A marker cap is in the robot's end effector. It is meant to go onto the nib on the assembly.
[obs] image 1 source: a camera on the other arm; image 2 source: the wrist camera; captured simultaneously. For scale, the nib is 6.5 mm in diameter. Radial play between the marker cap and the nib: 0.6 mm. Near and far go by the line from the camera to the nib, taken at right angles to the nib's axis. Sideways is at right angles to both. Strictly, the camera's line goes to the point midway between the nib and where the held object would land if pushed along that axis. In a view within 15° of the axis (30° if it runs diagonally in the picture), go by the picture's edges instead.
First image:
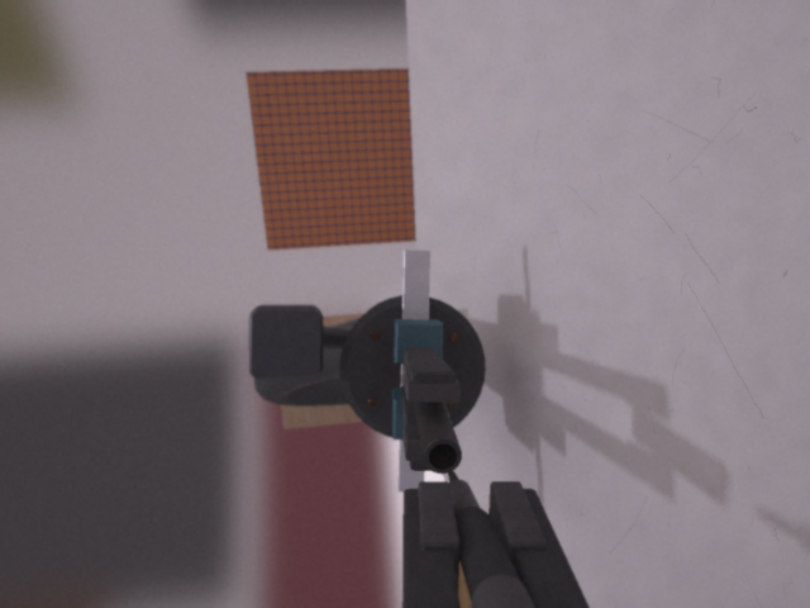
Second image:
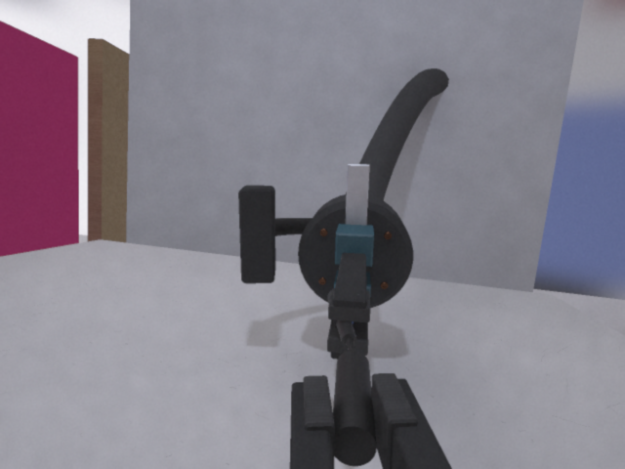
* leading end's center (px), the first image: (442, 456)
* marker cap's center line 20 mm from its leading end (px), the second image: (353, 406)
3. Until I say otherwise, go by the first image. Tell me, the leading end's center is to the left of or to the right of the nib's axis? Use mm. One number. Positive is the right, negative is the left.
-1
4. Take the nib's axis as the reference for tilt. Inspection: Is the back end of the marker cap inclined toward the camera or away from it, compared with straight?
The back end is inclined 8° toward the camera.
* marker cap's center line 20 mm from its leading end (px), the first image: (434, 423)
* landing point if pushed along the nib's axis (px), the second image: (349, 351)
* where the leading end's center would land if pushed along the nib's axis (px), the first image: (447, 468)
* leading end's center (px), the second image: (352, 364)
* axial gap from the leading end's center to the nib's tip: 8 mm
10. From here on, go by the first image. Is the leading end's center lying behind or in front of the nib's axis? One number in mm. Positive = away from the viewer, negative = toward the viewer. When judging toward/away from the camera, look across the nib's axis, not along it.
-2
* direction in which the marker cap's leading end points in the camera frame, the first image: [0.05, 0.18, -0.98]
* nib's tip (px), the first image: (451, 474)
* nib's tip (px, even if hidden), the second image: (353, 355)
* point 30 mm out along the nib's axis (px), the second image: (372, 415)
